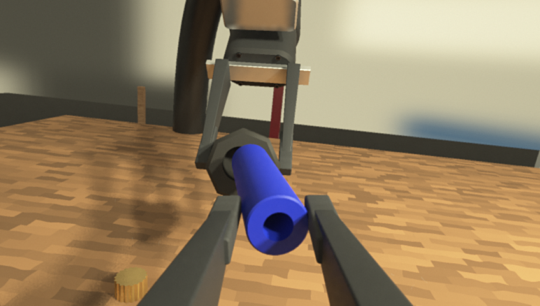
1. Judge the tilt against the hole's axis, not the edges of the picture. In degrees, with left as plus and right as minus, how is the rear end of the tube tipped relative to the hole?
-7°
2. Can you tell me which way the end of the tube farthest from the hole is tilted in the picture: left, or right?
Right
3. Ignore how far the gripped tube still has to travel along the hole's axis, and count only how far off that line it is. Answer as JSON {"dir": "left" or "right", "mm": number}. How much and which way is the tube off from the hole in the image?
{"dir": "right", "mm": 6.6}
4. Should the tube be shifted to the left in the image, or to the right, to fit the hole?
It should be shifted to the left.
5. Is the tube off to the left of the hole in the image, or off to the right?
It's off to the right.
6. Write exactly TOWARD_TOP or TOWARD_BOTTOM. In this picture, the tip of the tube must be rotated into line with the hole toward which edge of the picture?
TOWARD_BOTTOM
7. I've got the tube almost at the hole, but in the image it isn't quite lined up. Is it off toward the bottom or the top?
top
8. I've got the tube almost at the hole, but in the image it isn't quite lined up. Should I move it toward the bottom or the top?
bottom
